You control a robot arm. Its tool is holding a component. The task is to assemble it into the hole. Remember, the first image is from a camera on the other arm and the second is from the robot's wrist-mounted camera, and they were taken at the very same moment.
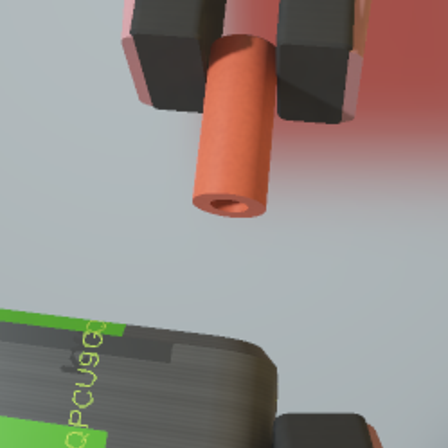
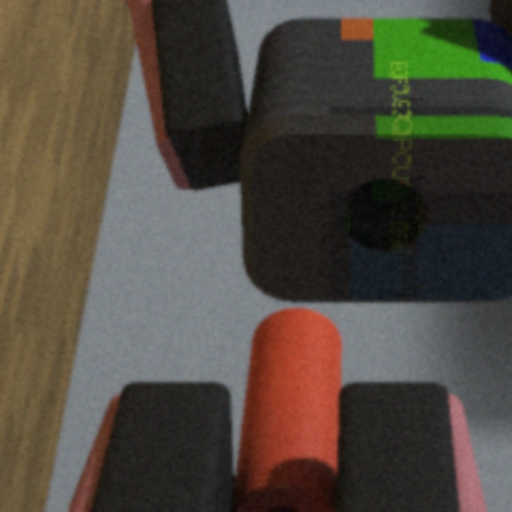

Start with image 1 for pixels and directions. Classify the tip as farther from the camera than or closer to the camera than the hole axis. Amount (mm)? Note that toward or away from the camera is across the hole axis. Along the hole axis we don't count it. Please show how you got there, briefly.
Image 1: tip at (228, 205), hole at (130, 344)
Image 2: tip at (296, 344), hole at (384, 217)
Let g be the gap along the axis, d the offset away from image 1's camera, and s the offset to the right in image 1
s ≈ 10.4 mm
In image 1 it looks 19.0 mm out along the axis: 0.99 g - 0.17 d + 0.01 s = 19.0
In image 2 it looks 13.1 mm out along the axis: 0.58 g + 0.81 d + 0.07 s = 13.1
Solving: g = 19.3 mm, d = 1.4 mm
So: farther, 1.4 mm

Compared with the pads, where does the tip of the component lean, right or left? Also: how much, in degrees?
0°

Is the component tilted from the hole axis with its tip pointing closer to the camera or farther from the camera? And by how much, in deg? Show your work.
Tip at (228, 205)
20 mm back along its center line: (242, 70)
If it were straight, that would be at (242, 70)
The difference has a component of 0.0 px farther from the camera
At about 3.01 px/mm, that's 0.0 / 3.01 = 0.0 mm
Its back end leans asin(0.0 / 20) = 0° that way
So: 0°

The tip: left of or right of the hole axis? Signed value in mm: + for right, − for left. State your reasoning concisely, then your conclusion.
Tip at (228, 205), hole at (130, 344)
Gap along the axis ≈ 19.4 mm
Pushed straight in, it lands at (213, 358)
Its miss has a component of 84.3 px right
Scale that way ≈ 8.14 px/mm
Offset = 84.3 / 8.14 = 10.4 mm
So: 10.4
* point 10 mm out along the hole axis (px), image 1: (141, 262)
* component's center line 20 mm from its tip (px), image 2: (286, 496)
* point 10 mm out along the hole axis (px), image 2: (386, 268)
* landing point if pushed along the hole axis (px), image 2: (304, 235)
